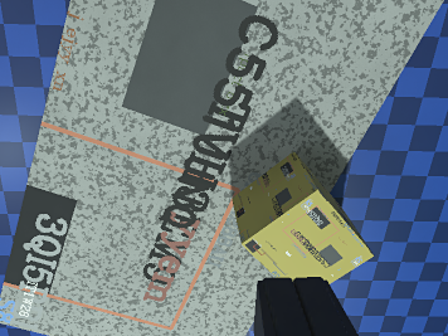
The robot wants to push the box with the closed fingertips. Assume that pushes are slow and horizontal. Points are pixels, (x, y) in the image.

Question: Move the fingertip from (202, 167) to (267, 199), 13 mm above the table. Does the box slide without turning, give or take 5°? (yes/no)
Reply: yes
